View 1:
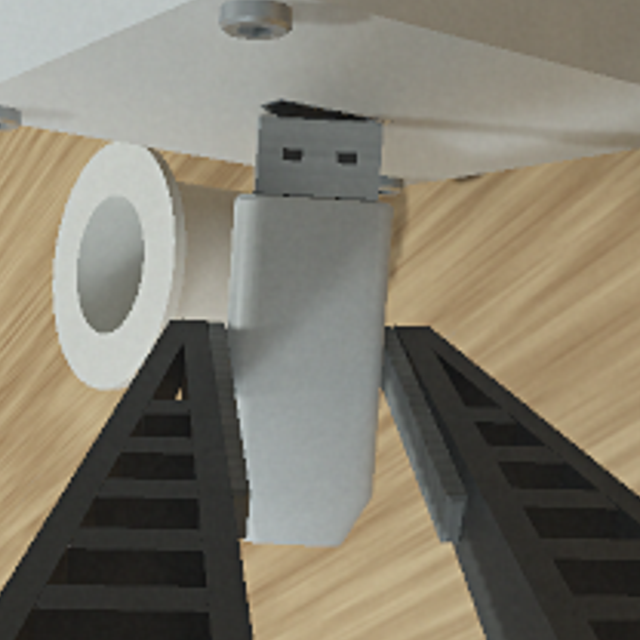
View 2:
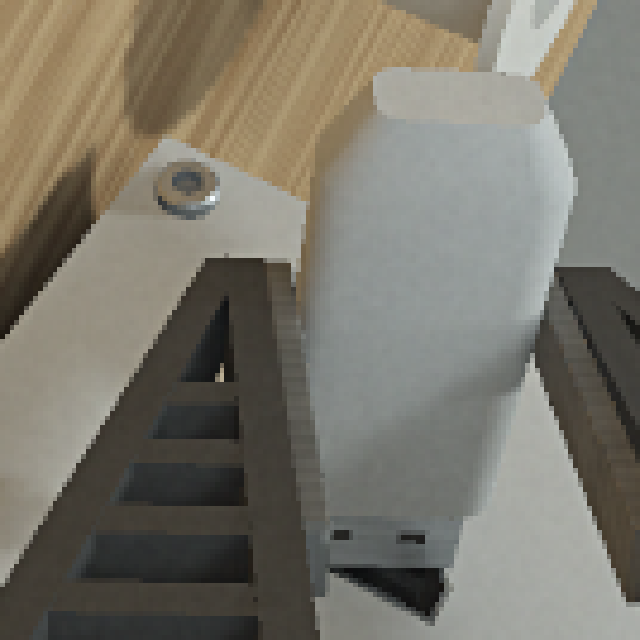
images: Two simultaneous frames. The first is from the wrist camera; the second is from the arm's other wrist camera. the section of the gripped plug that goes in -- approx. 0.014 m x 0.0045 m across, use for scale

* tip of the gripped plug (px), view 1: (319, 119)
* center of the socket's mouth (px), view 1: (321, 115)
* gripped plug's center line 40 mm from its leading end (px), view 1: (296, 465)
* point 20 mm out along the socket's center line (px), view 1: (311, 290)
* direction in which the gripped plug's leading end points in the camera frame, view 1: [0.06, -1.00, -0.08]
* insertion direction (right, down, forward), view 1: [0.06, -1.00, 0.06]
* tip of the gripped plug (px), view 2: (365, 547)
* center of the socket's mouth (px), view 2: (363, 552)
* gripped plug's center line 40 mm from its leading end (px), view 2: (439, 192)
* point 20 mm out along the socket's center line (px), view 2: (400, 419)
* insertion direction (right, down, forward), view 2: [-0.08, 0.62, 0.78]
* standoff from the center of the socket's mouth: 0.4 mm
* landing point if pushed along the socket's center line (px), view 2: (365, 549)
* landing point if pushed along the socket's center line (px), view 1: (319, 115)
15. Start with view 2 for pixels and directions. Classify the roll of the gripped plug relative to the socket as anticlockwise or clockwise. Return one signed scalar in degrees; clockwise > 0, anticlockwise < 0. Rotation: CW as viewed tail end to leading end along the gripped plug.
-29
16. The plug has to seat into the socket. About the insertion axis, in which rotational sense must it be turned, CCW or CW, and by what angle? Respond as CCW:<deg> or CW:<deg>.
CW:29
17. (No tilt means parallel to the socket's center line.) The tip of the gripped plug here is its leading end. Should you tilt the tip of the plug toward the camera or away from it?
away
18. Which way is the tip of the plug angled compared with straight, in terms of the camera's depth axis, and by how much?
Toward the camera, 7°
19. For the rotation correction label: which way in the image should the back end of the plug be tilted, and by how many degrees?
Right, 2°
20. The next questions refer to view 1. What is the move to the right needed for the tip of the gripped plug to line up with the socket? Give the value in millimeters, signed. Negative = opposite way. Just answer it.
0.2
